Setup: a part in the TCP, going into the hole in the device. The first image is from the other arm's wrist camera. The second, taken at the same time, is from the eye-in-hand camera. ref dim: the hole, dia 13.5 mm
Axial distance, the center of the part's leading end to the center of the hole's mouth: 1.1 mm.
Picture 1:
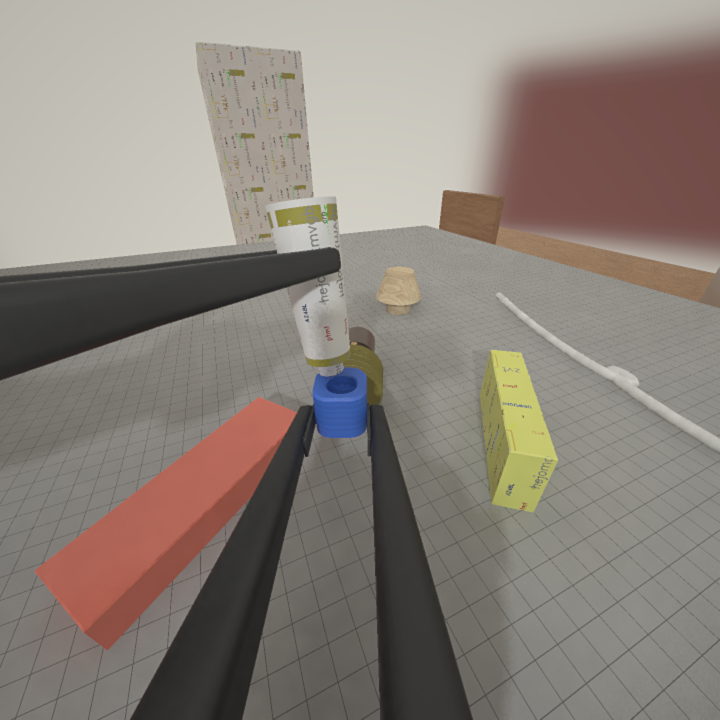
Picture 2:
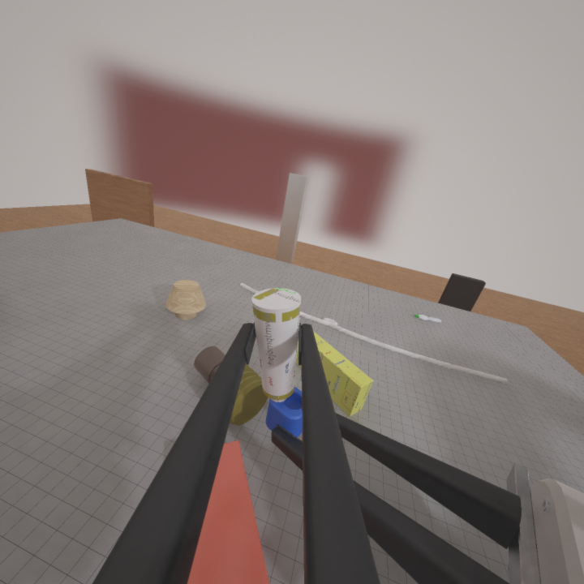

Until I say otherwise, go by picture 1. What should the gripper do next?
Tilt the part's rear end 5 deg to the right and 8 deg toward the viewer, pivoting on its tip. Shift the part 4.3 mm to the right and 9.2 mm toward the viewer. Then guide it straight in.
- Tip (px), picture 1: (330, 370)
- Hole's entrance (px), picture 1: (341, 383)
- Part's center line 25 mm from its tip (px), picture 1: (321, 318)
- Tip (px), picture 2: (278, 395)
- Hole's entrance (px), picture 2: (293, 400)
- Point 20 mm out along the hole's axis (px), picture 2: (299, 376)
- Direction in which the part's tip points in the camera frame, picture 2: [0.00, 0.91, 0.41]
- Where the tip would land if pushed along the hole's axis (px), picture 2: (278, 396)
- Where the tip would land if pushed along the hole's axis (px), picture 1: (331, 372)
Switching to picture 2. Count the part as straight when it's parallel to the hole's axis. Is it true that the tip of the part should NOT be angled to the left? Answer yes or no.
no
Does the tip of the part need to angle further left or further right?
Further left
